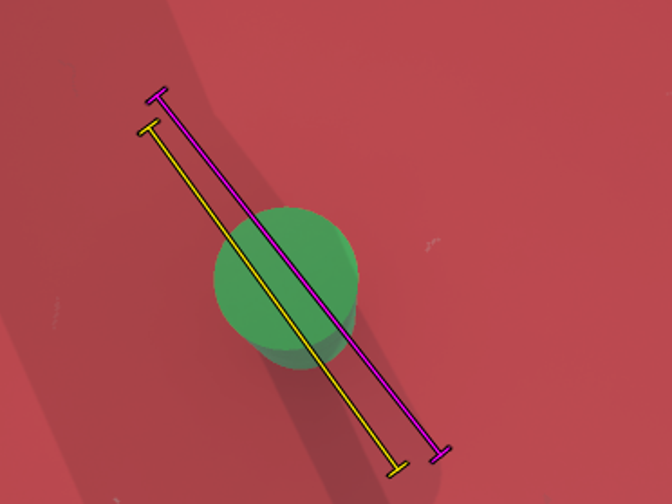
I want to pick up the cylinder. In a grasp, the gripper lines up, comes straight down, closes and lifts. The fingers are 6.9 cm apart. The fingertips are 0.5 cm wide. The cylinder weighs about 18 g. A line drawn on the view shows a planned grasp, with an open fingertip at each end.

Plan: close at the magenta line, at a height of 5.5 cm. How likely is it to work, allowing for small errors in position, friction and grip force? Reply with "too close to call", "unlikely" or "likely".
unlikely
